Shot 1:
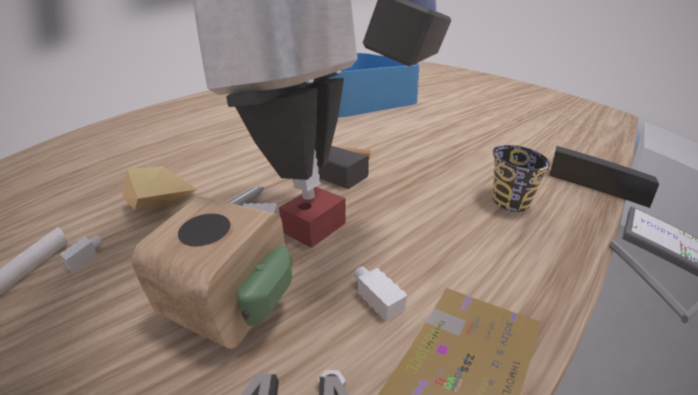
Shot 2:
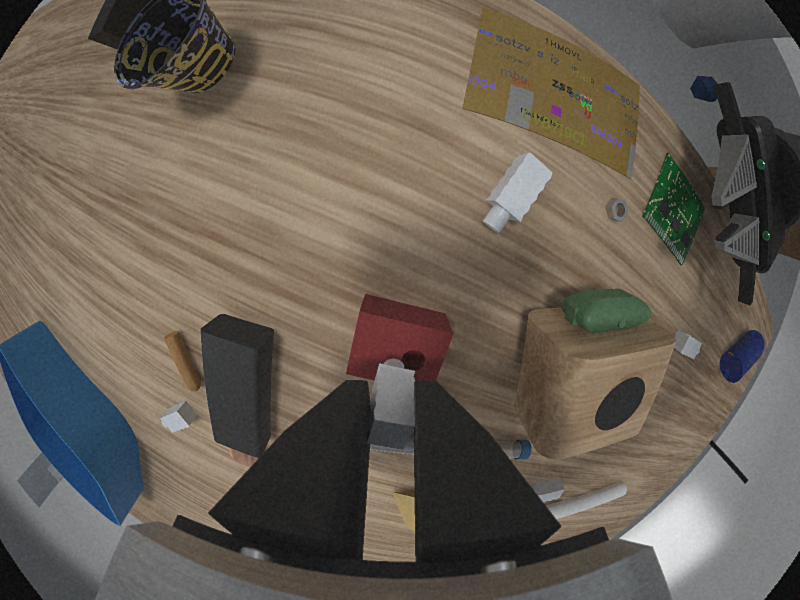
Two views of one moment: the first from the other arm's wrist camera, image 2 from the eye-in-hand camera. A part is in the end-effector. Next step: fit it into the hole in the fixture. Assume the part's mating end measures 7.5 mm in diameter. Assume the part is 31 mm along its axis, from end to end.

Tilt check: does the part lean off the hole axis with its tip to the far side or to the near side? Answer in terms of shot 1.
near side
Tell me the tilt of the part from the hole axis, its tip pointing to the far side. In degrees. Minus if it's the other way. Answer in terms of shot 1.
-5
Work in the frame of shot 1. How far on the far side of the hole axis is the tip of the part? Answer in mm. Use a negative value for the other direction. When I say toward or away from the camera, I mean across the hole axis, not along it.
7
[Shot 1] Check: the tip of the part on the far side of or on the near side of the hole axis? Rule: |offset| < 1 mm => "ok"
far side
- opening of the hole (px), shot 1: x=304, y=206
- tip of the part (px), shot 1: x=308, y=196
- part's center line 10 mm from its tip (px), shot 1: x=306, y=182
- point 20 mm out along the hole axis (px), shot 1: x=302, y=177
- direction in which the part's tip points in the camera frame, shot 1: [0.11, 0.90, 0.43]
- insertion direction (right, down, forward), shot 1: [0.01, 0.87, 0.49]
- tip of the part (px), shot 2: x=393, y=366
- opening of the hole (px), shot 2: x=413, y=360
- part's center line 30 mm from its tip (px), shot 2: x=390, y=432
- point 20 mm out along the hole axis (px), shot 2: x=416, y=394
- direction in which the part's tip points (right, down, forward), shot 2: [0.01, -0.44, 0.90]
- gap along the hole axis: 3 mm
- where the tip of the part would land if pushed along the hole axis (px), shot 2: x=393, y=362
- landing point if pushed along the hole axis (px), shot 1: x=309, y=200
